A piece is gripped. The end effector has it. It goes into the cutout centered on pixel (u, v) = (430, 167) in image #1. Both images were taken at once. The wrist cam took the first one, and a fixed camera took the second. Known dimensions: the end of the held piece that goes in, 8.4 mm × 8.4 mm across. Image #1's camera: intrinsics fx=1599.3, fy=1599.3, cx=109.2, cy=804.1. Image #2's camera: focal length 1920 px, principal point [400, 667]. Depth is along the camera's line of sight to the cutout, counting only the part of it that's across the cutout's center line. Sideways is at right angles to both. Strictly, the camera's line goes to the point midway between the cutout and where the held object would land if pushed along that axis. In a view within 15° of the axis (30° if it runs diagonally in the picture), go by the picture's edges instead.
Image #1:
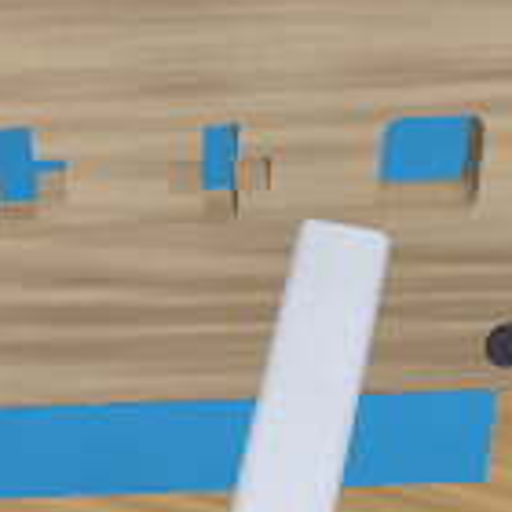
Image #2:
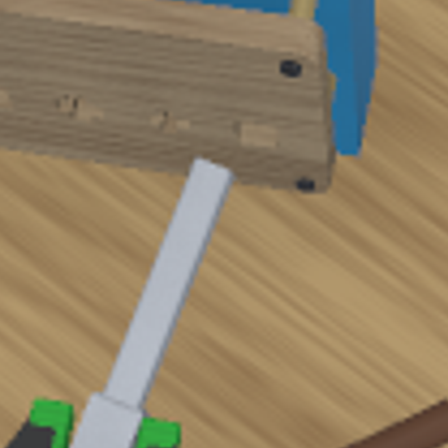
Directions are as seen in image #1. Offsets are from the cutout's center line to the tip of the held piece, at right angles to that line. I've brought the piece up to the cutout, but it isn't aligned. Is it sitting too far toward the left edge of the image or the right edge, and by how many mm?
The left edge, 10 mm

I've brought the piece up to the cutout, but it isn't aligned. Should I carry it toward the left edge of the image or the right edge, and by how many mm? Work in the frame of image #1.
The right edge, 10 mm

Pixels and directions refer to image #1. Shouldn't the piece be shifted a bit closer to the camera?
Yes

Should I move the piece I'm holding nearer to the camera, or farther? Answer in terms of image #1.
I should move it nearer.

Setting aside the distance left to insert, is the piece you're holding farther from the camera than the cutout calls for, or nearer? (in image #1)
Farther

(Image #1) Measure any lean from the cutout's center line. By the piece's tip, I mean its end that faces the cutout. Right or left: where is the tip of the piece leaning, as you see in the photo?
right

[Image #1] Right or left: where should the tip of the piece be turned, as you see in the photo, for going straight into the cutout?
left

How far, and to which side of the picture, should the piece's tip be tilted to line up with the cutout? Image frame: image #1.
19° to the left

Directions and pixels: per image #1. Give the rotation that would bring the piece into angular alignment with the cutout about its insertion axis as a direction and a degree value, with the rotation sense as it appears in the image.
anticlockwise 5 deg

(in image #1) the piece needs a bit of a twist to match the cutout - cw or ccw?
ccw

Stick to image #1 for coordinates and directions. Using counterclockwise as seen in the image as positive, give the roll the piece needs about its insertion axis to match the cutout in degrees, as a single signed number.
5

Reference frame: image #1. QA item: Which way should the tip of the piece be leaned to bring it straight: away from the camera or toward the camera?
The tip should be leaned 14° away from the camera.

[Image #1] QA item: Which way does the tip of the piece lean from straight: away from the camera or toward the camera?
The tip leans 14° toward the camera.
